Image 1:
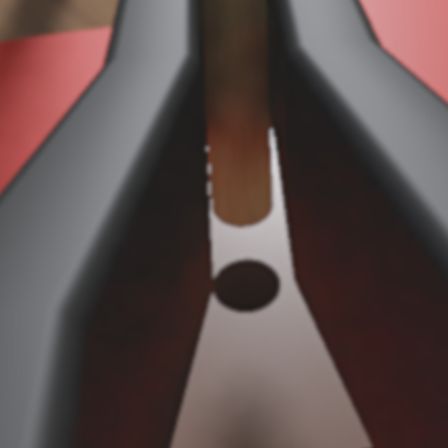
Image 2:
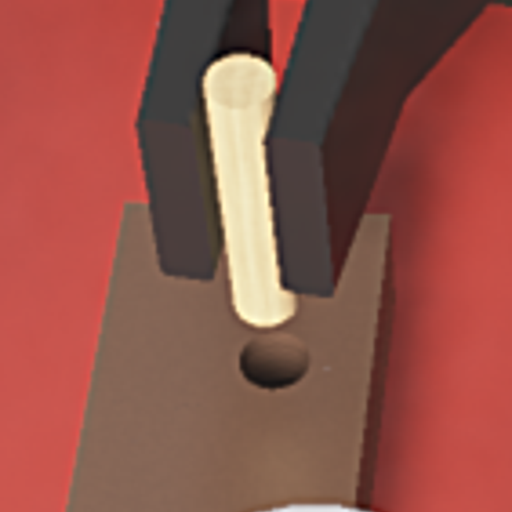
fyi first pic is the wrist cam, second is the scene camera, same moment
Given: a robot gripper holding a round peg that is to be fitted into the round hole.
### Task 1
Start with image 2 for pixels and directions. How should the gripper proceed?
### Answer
It's lined up and straight, so guide it straight in.
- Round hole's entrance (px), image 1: [246, 285]
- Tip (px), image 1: [242, 204]
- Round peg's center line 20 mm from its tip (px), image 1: [234, 32]
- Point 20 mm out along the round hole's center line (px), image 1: [238, 123]
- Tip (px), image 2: [266, 299]
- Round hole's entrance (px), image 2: [274, 360]
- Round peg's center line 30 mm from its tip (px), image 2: [241, 96]
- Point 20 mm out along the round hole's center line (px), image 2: [259, 237]
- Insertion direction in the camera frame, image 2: [-0.02, 0.58, 0.81]
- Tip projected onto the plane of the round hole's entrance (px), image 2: [274, 361]
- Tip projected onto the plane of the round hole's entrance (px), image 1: [246, 284]
